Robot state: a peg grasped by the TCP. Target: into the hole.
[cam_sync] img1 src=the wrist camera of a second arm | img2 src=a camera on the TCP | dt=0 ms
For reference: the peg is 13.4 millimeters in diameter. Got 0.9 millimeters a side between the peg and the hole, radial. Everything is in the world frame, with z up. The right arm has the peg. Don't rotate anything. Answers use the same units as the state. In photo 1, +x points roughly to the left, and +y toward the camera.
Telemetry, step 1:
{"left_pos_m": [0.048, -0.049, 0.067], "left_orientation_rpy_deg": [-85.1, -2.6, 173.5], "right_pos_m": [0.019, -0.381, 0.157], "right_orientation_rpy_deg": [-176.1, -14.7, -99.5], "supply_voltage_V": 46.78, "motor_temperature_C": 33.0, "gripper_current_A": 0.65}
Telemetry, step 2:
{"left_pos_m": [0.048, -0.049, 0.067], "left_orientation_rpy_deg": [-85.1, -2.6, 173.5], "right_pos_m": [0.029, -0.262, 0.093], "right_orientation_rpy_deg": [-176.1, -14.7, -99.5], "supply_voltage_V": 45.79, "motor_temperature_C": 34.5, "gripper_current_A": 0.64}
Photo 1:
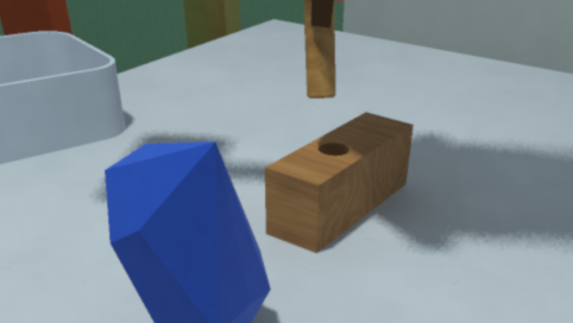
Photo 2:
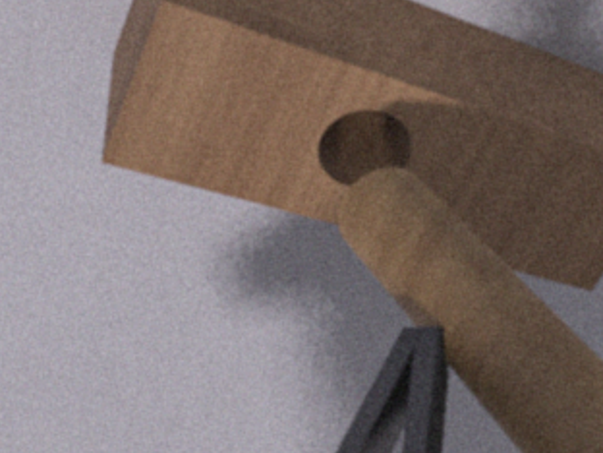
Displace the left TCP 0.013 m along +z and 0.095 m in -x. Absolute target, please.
[-0.047, -0.049, 0.080]
